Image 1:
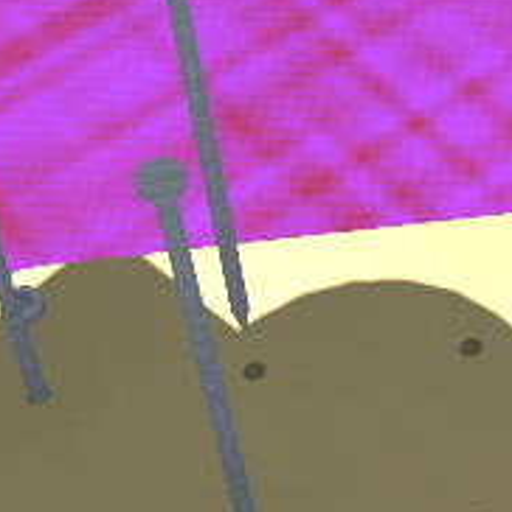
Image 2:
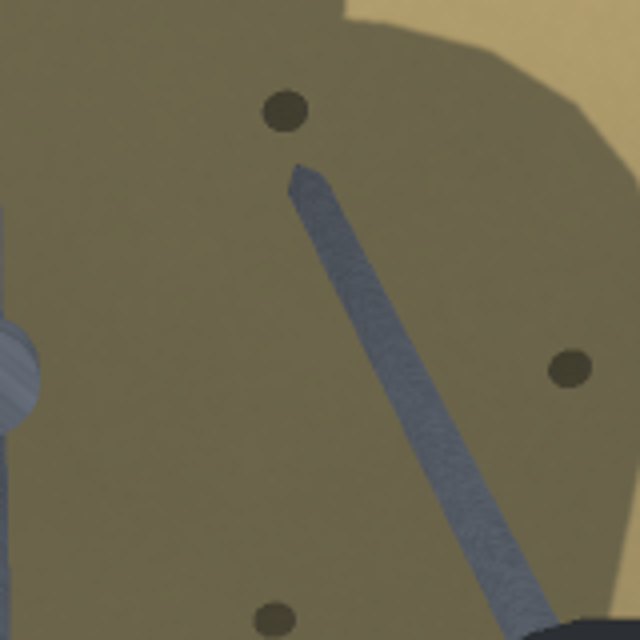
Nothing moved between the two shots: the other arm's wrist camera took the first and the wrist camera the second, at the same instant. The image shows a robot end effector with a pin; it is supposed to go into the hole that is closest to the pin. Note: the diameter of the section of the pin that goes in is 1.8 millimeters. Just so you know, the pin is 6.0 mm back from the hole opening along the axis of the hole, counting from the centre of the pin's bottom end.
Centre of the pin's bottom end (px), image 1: (244, 331)
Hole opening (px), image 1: (254, 371)
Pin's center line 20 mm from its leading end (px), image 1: (211, 169)
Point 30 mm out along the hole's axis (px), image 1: (203, 158)
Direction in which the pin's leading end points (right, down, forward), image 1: [0.11, 0.82, 0.56]
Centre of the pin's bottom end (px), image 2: (297, 166)
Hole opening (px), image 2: (285, 111)
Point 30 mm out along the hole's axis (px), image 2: (355, 436)
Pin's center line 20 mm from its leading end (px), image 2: (387, 345)
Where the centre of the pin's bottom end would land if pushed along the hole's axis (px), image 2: (285, 111)
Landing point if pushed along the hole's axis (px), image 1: (254, 371)
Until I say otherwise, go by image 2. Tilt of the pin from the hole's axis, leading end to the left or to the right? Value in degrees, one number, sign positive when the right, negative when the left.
-6
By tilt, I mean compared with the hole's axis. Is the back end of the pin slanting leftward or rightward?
It slants rightward.
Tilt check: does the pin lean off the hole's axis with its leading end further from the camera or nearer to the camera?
Further
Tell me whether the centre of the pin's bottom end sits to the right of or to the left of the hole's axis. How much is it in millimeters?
0.0 mm
